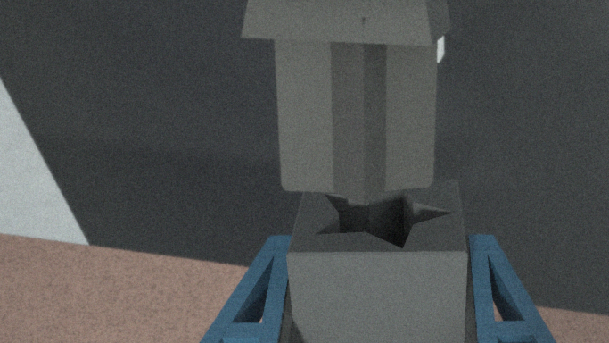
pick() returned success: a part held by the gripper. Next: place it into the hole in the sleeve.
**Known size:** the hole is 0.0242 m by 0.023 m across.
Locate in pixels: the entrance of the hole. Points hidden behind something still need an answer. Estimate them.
(379,212)
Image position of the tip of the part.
(356,182)
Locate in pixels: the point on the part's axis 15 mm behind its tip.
(355,81)
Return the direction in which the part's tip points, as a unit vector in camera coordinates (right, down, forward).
[-0.03, 0.92, 0.38]
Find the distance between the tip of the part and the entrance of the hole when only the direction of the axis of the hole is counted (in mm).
11
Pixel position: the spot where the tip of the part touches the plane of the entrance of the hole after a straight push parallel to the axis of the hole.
(359,242)
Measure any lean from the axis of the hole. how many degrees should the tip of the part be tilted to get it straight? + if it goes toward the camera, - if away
-8.5°
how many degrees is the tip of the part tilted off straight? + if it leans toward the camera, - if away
+8.5°
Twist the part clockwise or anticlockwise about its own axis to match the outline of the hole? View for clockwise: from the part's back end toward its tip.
Anticlockwise
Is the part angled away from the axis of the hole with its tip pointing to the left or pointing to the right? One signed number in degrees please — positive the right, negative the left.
-1.9
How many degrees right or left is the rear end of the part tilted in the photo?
1.9° right.
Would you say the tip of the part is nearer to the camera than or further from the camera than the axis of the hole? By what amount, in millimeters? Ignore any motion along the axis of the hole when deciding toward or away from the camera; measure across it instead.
10 mm nearer
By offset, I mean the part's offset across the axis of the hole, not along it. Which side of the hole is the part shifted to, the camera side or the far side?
The camera side, 10 mm.
